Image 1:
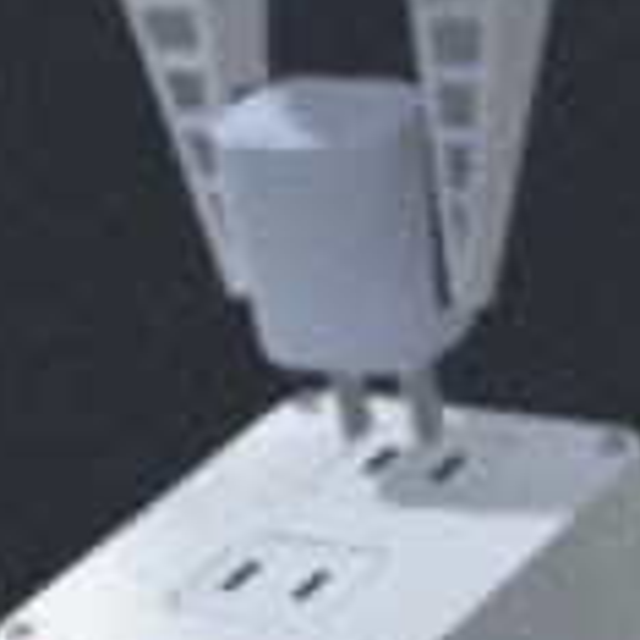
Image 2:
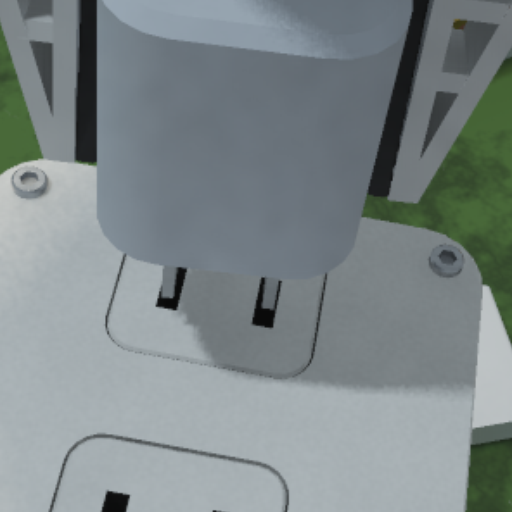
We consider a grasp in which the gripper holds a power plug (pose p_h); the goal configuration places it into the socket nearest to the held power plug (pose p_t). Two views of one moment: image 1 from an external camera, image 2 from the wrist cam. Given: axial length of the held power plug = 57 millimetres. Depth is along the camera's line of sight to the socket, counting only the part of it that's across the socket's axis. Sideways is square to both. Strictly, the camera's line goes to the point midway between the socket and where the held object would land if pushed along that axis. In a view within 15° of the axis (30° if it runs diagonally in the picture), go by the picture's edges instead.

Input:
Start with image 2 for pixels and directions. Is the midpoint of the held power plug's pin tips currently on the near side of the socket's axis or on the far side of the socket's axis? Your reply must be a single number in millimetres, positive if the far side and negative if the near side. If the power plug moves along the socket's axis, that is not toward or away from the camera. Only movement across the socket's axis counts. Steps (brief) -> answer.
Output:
Image 2: bottom at (220, 283), socket at (219, 293)
Image 1: bottom at (395, 438), socket at (413, 464)
Let g be the gap along the axis, d the offset away from image 2's camera, and s the offset to the right in image 2
s ≈ -0.1 mm
In image 2 it looks 1.2 mm out along the axis: 0.54 g + 0.84 d = 1.2
In image 1 it looks 4.6 mm out along the axis: 0.88 g + 0.37 d - 0.28 s = 4.6
Solving: g = 6.3 mm, d = -2.6 mm
Answer: -2.6
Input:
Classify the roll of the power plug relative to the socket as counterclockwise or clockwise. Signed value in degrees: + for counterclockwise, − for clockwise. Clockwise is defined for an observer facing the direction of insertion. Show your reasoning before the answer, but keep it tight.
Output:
Across its bottom, its midline runs from (164, 277) to (275, 290)
Matched to the socket, that would run from (165, 273) to (274, 294)
So it's rolled about 5° counterclockwise
Answer: +5
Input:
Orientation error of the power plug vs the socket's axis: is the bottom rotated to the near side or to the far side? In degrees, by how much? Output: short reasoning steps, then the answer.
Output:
Bottom at (220, 283)
50 mm back along its center line: (253, 9)
If it were straight, that would be at (253, 9)
The difference has a component of 0.0 px to the far side
At about 7.09 px/mm, that's 0.0 / 7.09 = 0.0 mm
Its tail end leans asin(0.0 / 50) = 0° that way
Answer: 0°
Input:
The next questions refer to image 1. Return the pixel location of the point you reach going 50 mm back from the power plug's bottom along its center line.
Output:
(327, 149)
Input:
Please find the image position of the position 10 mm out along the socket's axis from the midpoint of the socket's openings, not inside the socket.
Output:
(400, 408)
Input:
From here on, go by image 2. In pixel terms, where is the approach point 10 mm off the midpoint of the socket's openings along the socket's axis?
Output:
(224, 250)
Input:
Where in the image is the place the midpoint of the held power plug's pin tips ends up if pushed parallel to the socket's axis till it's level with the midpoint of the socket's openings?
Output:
(216, 309)
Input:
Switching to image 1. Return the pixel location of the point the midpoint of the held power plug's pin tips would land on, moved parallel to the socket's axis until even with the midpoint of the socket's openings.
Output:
(403, 472)
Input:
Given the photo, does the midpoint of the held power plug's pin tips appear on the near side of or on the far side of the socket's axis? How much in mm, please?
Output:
Near side, 2.0 mm
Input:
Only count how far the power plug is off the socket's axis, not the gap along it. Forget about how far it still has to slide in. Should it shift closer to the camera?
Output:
No
